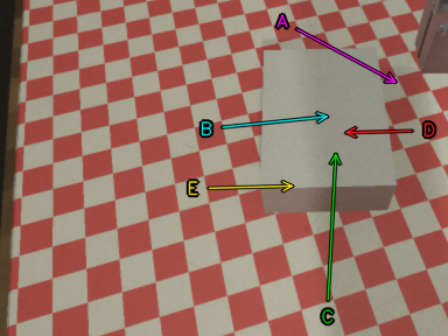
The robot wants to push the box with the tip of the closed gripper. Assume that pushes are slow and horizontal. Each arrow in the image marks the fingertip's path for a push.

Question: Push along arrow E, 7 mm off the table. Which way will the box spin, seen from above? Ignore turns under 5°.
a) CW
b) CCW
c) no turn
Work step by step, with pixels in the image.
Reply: The push goes from [208, 188] to [292, 186].
In the image, it goes mostly right.
The center of mass is at [323, 126]. Projected to the push's height, it's at [322, 134].
The push's line passes below the center of mass.
Pushing right, below the center of mass, turns it counterclockwise.
Answer: b
